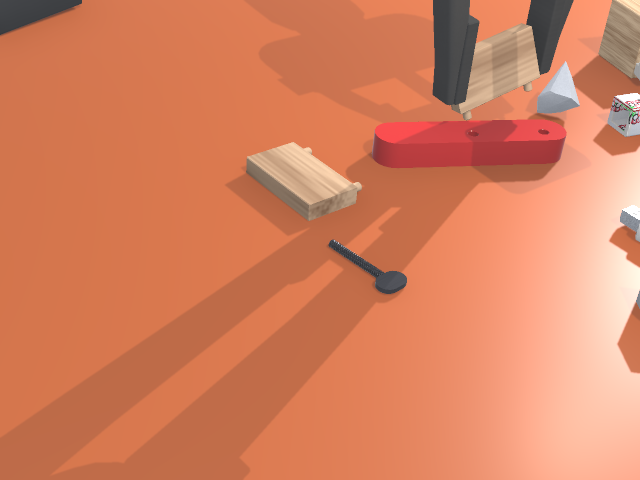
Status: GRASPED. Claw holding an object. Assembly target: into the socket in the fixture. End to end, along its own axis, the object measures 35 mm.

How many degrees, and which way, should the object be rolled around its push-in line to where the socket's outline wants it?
15° clockwise.

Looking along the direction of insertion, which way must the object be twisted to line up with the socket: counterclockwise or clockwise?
clockwise

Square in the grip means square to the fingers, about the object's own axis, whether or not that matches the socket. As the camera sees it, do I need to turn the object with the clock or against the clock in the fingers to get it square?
against

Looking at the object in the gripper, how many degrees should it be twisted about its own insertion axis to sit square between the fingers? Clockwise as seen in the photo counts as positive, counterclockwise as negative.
-11°

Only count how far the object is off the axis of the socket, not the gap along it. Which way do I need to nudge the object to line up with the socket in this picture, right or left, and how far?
Right, 7.9 mm

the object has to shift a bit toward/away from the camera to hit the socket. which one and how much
toward, 17.4 mm

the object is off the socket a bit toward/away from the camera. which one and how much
away, 17.4 mm
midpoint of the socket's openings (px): (508, 132)
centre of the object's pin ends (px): (498, 104)
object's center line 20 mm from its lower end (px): (491, 69)
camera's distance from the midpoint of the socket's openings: 50.9 cm
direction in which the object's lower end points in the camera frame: [0.26, 0.83, 0.50]
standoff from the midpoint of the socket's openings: 5.9 mm
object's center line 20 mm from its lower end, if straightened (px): (505, 69)
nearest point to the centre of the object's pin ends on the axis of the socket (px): (510, 122)
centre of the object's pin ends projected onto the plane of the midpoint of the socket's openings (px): (496, 114)
